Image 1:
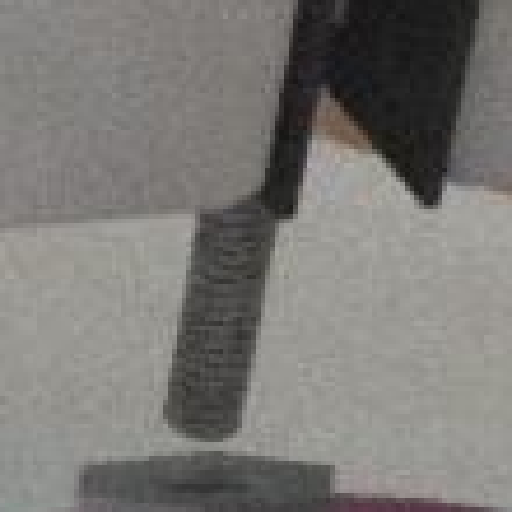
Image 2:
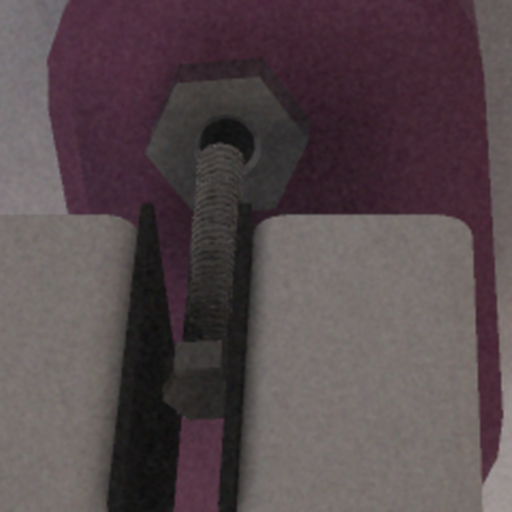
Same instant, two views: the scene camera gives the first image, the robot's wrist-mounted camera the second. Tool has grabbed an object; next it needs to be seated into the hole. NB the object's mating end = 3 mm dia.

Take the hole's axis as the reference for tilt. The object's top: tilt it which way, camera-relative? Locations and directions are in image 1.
Away from the camera.
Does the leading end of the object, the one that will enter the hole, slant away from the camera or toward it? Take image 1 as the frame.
away
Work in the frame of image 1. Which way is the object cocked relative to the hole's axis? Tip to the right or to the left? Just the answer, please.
left
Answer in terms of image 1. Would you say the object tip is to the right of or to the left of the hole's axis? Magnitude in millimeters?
0.2 mm left
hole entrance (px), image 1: x=206, y=479
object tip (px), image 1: x=201, y=422
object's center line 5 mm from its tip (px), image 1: x=222, y=303
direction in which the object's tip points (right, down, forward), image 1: [-0.10, 0.77, 0.63]
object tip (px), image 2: x=221, y=158
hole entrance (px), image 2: x=226, y=147
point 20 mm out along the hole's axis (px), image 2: x=203, y=288
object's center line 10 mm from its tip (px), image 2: x=212, y=274
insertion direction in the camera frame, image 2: [-0.01, -0.53, 0.85]
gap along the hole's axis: 2.1 mm
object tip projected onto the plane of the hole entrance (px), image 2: x=223, y=145
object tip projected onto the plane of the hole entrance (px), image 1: x=200, y=479
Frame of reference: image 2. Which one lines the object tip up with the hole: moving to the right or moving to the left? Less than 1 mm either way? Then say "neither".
neither
